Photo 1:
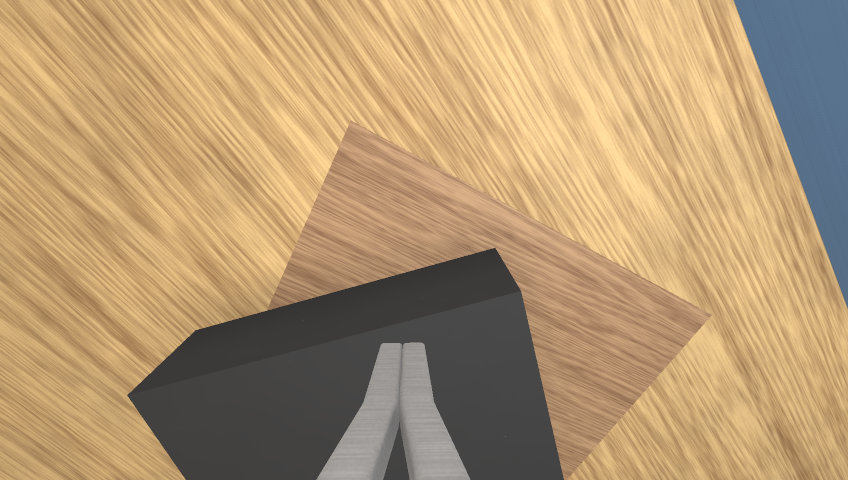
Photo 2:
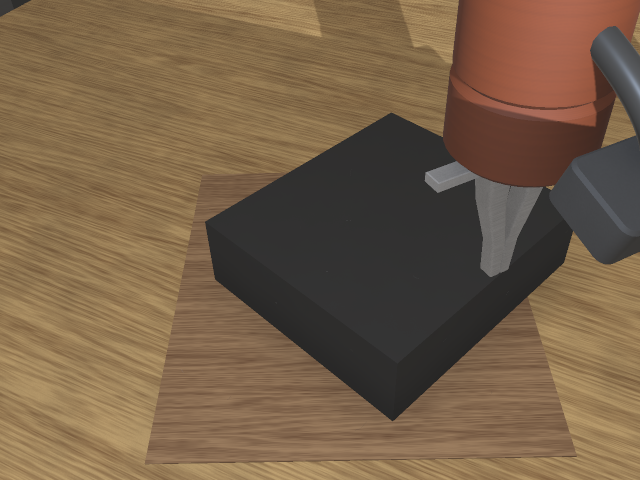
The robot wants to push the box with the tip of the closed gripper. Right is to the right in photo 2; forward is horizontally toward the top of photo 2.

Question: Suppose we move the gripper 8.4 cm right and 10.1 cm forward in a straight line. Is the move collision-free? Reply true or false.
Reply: true
